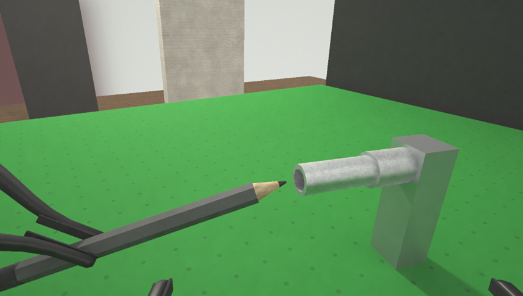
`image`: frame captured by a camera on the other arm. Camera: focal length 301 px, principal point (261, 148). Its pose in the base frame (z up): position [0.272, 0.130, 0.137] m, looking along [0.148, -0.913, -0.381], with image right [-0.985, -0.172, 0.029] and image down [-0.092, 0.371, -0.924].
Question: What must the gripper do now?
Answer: Tilt the held part's rear end 10.6° toward the top of the picture and 17.8° nearer to the camera, pivoting on its leading end. Then guide it straight in.

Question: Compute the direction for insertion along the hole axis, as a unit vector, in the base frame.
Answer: [-0.87, -0.49, 0.00]

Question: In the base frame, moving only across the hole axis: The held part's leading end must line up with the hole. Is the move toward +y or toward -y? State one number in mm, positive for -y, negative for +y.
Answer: 0

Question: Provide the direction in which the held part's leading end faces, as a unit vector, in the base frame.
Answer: [-0.90, -0.31, 0.31]

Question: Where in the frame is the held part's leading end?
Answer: (286, 181)

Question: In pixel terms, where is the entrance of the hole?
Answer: (299, 180)

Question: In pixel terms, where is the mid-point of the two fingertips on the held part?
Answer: (99, 250)

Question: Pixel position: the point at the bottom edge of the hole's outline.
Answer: (300, 191)

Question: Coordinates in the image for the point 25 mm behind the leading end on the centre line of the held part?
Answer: (237, 198)

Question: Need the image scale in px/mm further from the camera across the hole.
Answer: 0.8

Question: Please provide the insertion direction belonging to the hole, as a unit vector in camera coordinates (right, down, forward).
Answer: [0.94, -0.10, 0.31]

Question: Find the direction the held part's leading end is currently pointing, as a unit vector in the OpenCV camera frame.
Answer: [0.95, -0.32, 0.03]

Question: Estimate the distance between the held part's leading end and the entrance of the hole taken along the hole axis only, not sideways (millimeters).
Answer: 7

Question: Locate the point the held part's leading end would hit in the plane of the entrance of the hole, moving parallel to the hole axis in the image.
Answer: (299, 179)

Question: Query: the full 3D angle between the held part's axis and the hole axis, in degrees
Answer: 20.6

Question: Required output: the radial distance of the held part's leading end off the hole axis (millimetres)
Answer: 0
